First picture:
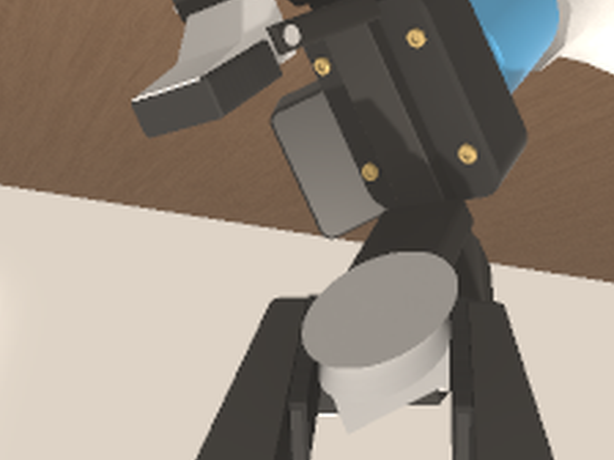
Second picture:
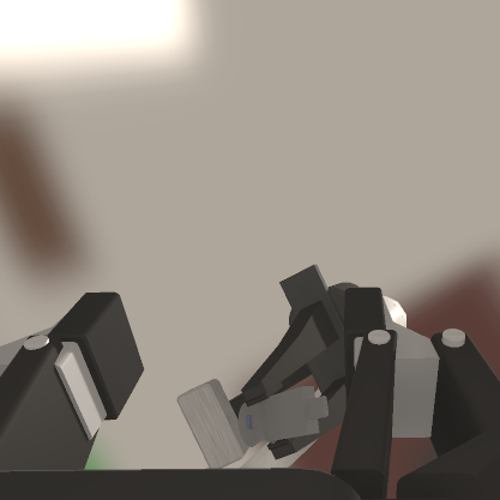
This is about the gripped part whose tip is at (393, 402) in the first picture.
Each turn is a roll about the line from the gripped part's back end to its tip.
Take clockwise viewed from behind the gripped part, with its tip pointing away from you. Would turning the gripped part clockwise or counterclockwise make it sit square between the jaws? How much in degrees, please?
Clockwise, 24.1 degrees
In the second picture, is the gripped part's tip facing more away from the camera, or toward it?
Toward
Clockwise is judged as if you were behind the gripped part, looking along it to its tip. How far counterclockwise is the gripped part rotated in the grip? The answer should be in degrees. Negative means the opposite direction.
24.1
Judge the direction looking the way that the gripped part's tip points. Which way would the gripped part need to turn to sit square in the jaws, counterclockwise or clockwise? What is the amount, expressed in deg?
Clockwise, 24.1 degrees
